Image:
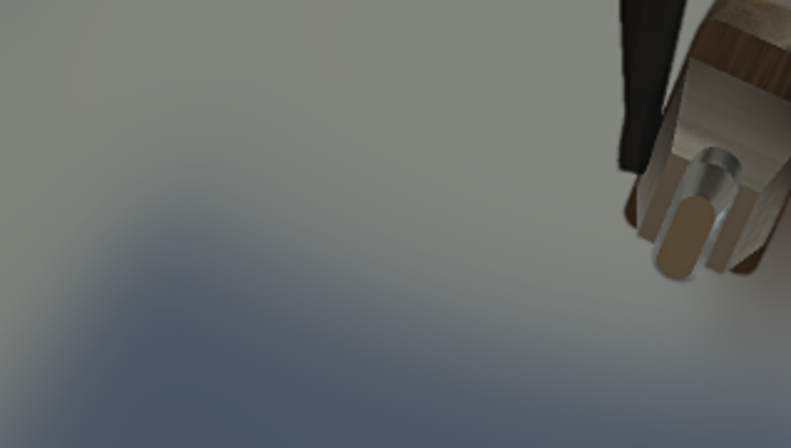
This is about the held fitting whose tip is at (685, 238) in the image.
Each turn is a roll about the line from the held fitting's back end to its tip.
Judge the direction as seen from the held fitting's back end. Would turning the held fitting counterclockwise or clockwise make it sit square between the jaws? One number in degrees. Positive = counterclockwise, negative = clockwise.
-14
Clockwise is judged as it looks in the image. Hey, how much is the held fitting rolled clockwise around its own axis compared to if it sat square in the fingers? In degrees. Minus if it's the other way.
14
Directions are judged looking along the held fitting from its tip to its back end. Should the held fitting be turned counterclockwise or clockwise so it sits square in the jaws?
Counterclockwise
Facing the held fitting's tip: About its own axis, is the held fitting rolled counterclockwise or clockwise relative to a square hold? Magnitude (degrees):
14 degrees clockwise
